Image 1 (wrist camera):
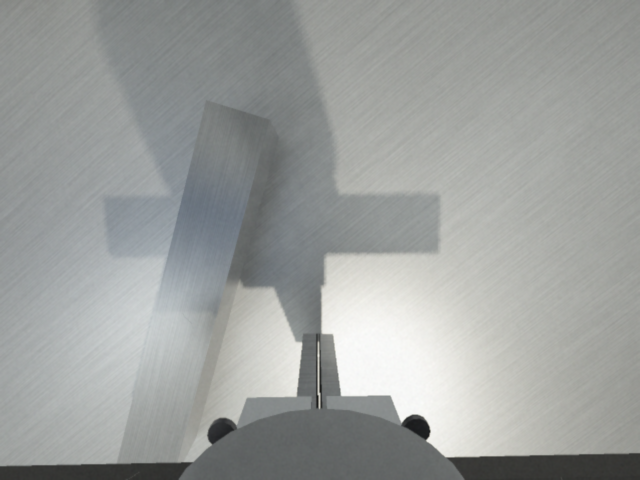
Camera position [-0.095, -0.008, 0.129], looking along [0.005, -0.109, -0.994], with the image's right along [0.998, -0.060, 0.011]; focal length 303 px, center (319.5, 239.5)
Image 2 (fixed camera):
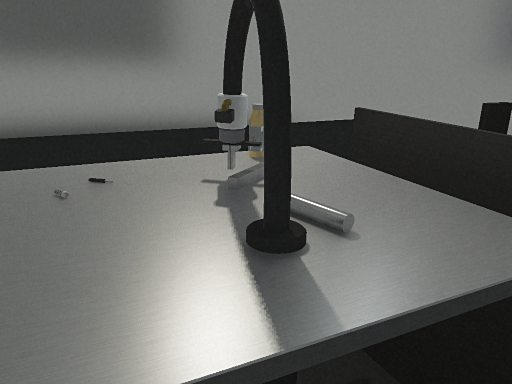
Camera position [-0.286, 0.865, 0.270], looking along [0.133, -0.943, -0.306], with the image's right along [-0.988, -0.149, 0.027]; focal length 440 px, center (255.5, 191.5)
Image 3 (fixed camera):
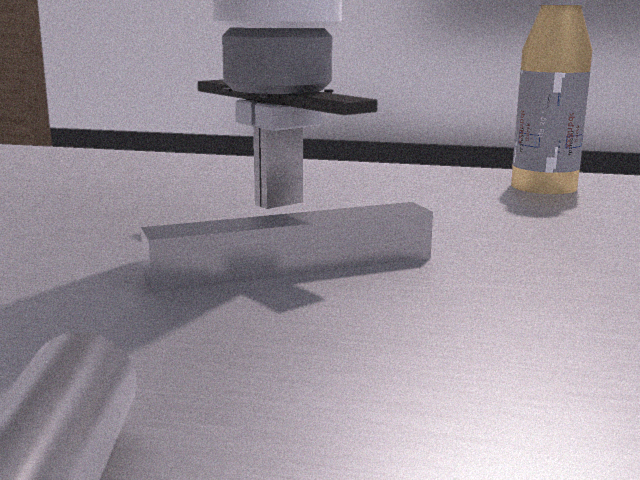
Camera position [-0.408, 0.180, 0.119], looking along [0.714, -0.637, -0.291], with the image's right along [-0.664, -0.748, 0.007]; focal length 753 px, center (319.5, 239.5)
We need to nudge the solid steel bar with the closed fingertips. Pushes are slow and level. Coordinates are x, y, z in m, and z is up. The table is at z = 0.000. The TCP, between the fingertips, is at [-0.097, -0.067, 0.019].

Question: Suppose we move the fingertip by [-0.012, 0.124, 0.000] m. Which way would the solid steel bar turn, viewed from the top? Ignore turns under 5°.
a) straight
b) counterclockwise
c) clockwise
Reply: a
